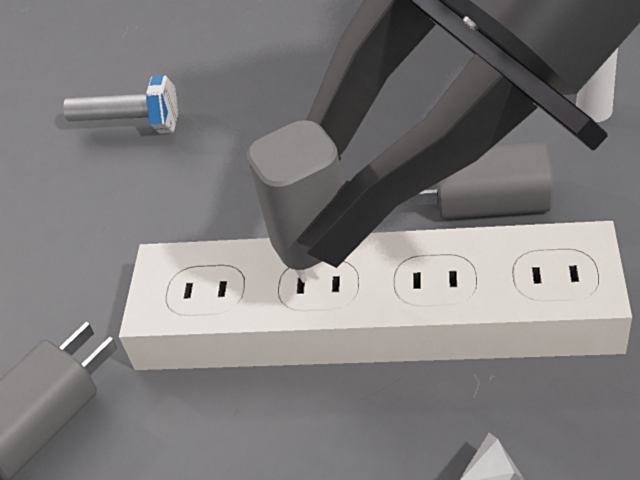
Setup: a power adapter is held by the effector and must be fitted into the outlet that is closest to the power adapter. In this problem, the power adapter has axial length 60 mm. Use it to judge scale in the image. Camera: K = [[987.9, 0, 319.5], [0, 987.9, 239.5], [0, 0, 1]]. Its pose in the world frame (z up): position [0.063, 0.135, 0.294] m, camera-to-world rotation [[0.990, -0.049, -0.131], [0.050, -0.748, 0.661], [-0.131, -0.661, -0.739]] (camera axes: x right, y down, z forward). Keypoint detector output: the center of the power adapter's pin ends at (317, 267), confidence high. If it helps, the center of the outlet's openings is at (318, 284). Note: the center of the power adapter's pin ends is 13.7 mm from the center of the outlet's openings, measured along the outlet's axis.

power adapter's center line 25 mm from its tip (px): (307, 222)
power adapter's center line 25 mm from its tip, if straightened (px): (307, 218)
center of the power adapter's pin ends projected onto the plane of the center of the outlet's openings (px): (322, 292)
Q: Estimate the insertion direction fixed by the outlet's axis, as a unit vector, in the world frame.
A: [0.00, 0.00, -1.00]
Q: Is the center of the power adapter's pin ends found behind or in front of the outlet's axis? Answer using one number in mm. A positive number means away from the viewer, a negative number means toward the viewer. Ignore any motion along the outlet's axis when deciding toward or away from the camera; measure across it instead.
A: -3.9
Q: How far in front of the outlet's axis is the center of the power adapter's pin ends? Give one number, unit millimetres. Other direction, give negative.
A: +3.9
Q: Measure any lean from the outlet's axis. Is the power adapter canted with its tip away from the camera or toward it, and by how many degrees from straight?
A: Tip away from the camera, 3.9°
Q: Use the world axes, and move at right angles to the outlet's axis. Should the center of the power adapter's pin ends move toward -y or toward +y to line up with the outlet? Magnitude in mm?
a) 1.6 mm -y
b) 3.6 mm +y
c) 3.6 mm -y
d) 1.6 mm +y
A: b
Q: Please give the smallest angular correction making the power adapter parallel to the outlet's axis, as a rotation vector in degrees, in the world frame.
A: [-4, 0, 0]
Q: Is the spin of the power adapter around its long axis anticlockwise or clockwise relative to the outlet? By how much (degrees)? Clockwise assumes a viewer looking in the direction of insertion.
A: anticlockwise, 30.5°
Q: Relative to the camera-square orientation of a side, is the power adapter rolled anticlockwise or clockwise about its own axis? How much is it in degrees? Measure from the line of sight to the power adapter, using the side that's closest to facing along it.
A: anticlockwise, 17.9°
